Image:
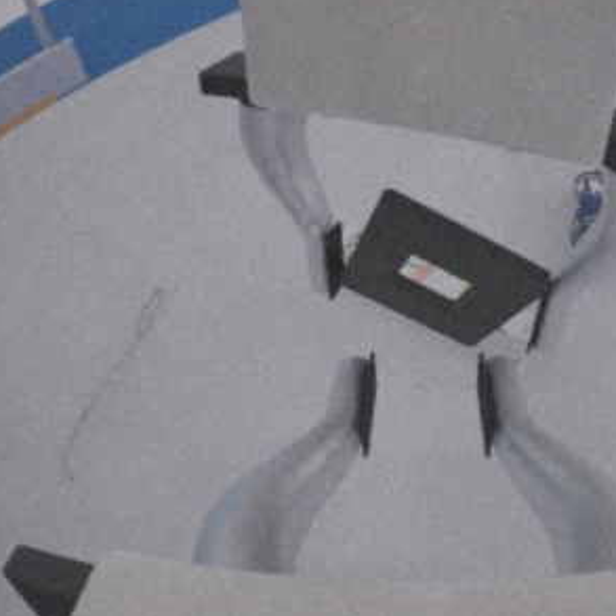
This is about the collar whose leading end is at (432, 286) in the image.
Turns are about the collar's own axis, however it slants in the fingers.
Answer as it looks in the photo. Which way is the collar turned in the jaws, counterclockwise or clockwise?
clockwise
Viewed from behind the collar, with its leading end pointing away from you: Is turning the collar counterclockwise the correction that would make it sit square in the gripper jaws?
no
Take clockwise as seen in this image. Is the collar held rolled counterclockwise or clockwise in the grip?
clockwise
